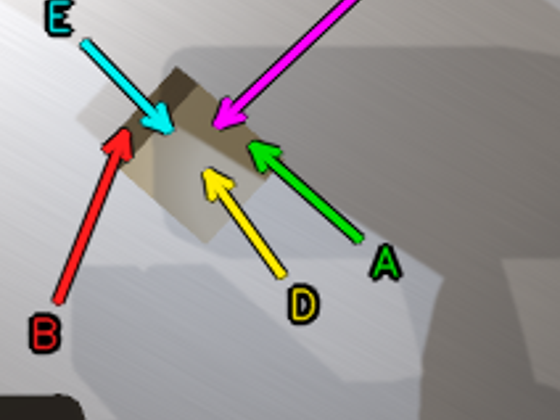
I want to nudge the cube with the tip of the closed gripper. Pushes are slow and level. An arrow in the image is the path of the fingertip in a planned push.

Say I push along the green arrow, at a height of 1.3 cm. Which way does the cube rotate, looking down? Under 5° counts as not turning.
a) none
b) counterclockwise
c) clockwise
b
